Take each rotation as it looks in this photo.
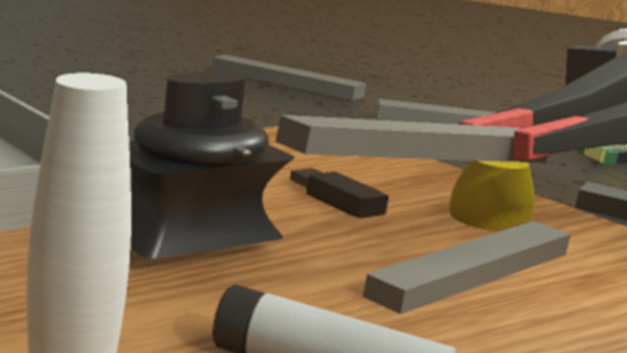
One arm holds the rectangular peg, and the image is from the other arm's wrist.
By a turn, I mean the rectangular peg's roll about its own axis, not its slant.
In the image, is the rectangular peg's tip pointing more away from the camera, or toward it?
toward
